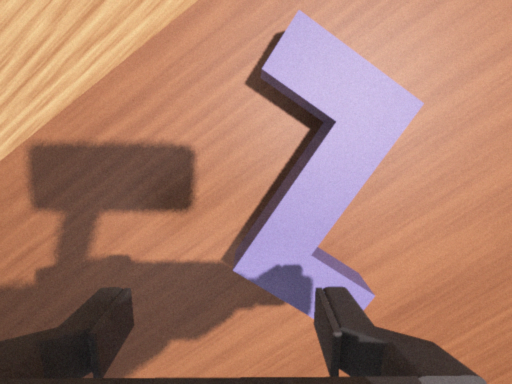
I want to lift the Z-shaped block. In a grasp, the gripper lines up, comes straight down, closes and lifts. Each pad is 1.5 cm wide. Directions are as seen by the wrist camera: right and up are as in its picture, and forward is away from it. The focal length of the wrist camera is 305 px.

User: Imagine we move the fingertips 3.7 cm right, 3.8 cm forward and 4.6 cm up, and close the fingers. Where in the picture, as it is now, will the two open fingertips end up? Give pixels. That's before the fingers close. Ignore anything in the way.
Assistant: (243, 179) and (376, 180)

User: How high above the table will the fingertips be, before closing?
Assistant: 1.0 cm

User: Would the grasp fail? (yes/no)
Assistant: no

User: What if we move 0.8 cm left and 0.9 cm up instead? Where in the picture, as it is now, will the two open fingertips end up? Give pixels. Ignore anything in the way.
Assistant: (109, 281) and (290, 281)

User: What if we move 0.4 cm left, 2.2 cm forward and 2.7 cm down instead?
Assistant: (145, 350) and (295, 349)
